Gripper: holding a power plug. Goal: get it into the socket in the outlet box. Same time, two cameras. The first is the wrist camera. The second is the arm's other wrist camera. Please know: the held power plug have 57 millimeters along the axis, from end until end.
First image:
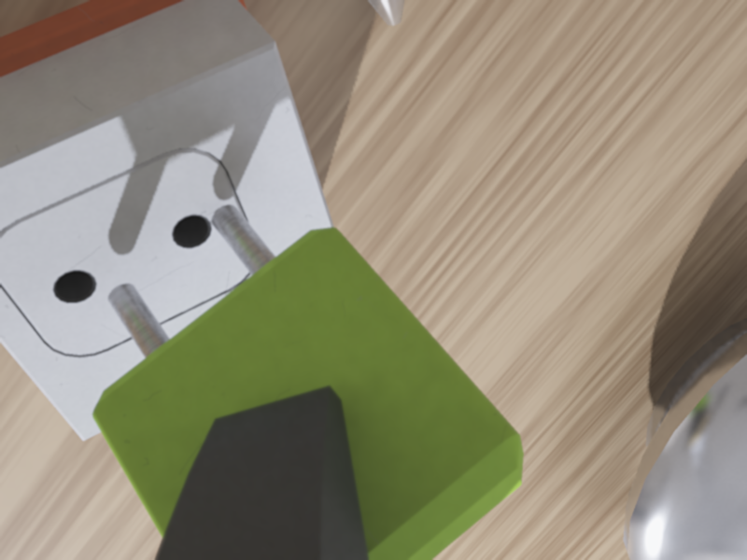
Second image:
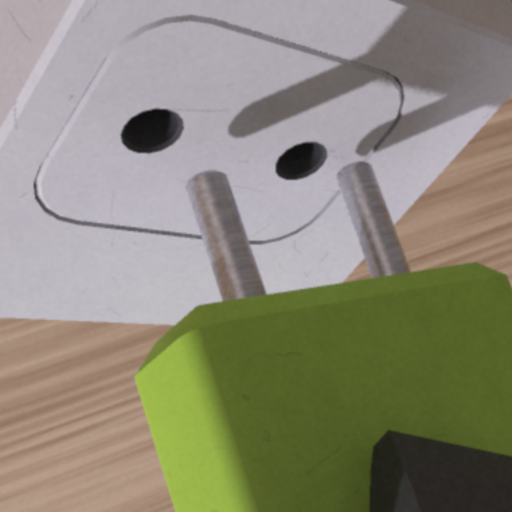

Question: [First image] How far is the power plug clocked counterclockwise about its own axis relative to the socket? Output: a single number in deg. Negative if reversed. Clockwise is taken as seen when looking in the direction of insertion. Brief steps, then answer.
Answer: Across its leading end, its midline runs from (108, 300) to (233, 205)
Matched to the socket, that would run from (102, 294) to (237, 212)
So it's rolled about 10° counterclockwise
=> +10
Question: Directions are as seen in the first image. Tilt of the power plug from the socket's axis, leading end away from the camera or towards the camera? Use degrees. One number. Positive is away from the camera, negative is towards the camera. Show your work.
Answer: If it were straight, the power plug would be seen about 38° from end-on
It's seen about 53° from end-on
Its back end leans 53 - 38 = 15° away from the camera, so its leading end points towards the camera
=> -15
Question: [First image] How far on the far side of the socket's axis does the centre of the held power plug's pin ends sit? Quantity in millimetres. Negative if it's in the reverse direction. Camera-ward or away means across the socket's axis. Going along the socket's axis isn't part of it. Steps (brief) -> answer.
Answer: The first image: leading end at (171, 252), socket at (134, 258)
The second image: leading end at (282, 172), socket at (231, 147)
Let g be the gap along the axis, d the offset away from the first image's camera, and s the offset to the right in the first image
s ≈ 5.4 mm
In the first image it looks 1.0 mm out along the axis: 0.61 g + 0.79 d - 0.03 s = 1.0
In the second image it looks 3.9 mm across the axis (right is positive): -0.78 d + 0.62 s = 3.9
Solving: g = 2.8 mm, d = -0.7 mm
=> -0.7
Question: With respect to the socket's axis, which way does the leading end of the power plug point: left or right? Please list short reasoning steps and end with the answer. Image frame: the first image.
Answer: Leading end at (171, 252)
50 mm back along its center line: (368, 523)
If it were straight, that would be at (295, 516)
The difference has a component of 70.0 px right
At about 8.85 px/mm, that's 70.0 / 8.85 = 7.9 mm
Its back end leans asin(7.9 / 50) = 9° that way, so its leading end points left
=> Left
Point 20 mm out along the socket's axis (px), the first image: (169, 344)
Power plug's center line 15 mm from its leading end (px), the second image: (327, 299)
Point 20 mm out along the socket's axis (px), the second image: (299, 296)
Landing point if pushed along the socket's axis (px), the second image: (273, 153)
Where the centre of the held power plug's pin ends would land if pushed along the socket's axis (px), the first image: (166, 241)
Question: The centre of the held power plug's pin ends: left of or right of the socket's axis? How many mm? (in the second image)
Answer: 3.8 mm right
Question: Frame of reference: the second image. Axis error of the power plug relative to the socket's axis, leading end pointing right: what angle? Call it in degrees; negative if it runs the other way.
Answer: +6
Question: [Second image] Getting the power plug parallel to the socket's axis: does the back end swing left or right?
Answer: Right
